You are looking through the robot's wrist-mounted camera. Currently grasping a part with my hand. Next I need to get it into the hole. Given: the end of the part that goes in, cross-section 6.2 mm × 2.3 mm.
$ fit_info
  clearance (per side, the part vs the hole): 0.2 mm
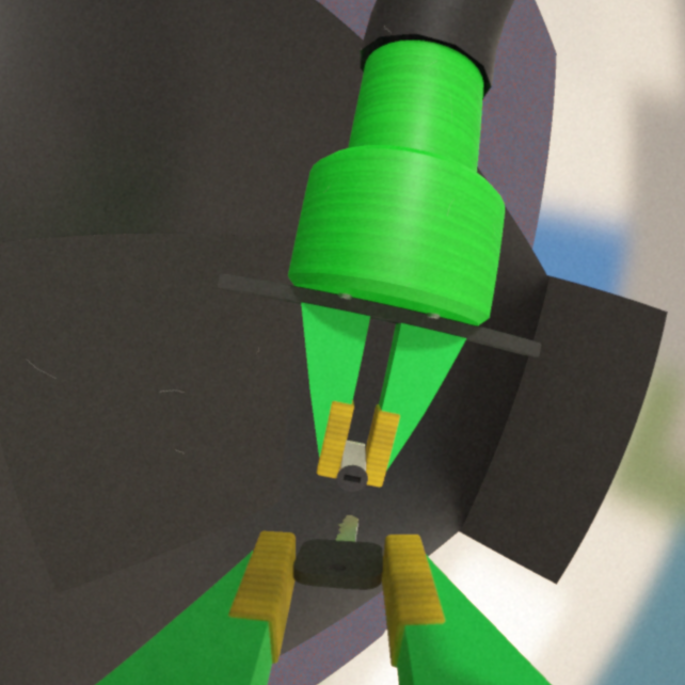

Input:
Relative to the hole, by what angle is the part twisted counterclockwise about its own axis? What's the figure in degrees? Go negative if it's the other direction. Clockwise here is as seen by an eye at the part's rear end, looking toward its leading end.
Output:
11.3
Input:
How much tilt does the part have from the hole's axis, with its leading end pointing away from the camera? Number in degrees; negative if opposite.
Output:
17.5
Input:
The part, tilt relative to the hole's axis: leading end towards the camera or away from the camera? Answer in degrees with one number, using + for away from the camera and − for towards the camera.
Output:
17.5
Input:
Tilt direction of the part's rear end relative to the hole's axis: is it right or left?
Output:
Left
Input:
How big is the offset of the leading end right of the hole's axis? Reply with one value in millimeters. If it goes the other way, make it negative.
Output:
-0.5
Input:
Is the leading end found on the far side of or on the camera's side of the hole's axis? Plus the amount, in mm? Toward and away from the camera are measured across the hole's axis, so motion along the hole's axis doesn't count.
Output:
Far side, 2.8 mm
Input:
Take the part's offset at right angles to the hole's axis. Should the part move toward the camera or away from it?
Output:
toward
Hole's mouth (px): (352, 478)
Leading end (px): (349, 518)
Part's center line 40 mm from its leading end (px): (337, 571)
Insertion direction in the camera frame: [0.11, -0.29, 0.95]
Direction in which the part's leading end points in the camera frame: [0.17, 0.01, 0.99]
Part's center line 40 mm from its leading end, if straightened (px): (344, 608)
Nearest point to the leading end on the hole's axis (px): (351, 512)
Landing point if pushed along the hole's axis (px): (350, 484)
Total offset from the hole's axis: 2.8 mm
